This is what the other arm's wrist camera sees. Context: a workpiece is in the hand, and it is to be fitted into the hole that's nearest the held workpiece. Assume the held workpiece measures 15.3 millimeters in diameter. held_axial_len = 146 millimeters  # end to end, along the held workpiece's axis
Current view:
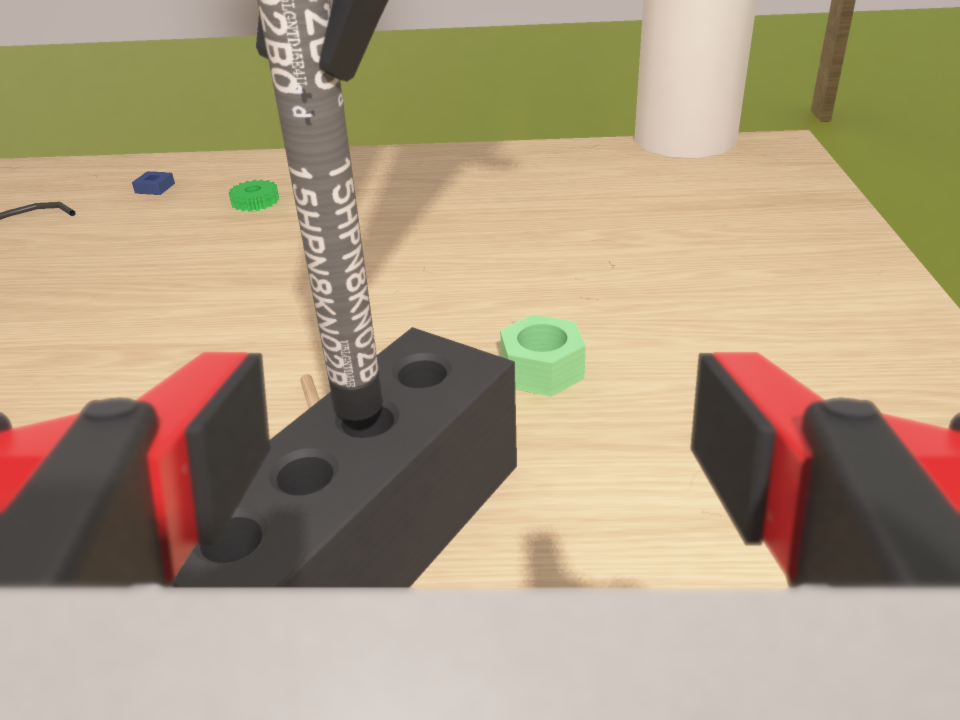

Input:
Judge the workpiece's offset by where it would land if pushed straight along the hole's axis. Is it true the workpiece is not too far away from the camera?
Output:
No
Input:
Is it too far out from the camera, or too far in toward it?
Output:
Too far out from the camera, 4 mm.
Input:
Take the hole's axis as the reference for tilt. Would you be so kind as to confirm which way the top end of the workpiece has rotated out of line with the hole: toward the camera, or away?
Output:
Toward
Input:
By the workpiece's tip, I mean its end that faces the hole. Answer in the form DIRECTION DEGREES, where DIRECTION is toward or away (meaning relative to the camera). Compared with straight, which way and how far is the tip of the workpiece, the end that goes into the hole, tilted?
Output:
away 6
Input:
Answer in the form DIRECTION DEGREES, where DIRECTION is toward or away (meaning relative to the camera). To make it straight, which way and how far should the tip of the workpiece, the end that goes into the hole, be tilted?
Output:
toward 6
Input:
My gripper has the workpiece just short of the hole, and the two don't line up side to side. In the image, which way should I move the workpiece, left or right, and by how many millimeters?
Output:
Right, 2 mm
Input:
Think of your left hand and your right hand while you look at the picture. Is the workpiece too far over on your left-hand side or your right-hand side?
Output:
It's too far over on the left-hand side.
